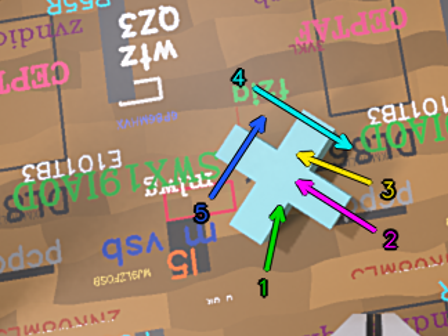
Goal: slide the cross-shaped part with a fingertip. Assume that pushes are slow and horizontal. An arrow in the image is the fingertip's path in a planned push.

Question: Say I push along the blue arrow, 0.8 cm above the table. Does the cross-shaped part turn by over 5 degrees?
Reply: Yes

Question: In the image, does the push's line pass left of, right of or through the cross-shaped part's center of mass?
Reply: Left of it

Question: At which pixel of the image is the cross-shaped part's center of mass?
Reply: [286, 176]

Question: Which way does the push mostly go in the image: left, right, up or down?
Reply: up

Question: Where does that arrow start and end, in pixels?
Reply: From [211, 196] to [262, 118]
